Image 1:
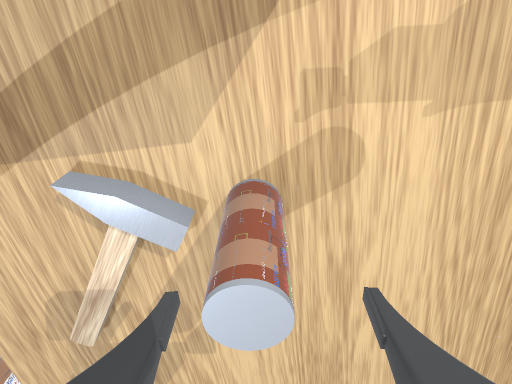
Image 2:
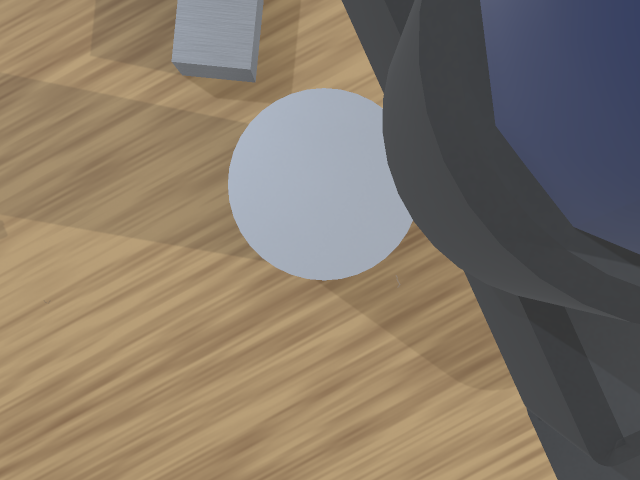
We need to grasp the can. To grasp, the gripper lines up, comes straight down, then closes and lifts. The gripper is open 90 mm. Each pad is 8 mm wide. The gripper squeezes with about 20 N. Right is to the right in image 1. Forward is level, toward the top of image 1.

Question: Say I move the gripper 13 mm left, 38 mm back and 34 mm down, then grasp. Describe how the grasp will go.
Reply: It's held firmly, and lifts cleanly.

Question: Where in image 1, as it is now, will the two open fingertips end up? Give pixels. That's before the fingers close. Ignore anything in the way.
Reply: [177, 300] and [317, 298]

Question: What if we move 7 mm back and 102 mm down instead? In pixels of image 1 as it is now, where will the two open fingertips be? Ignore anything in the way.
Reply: [210, 206] and [325, 202]

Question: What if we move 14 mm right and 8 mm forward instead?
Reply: [207, 284] and [396, 280]
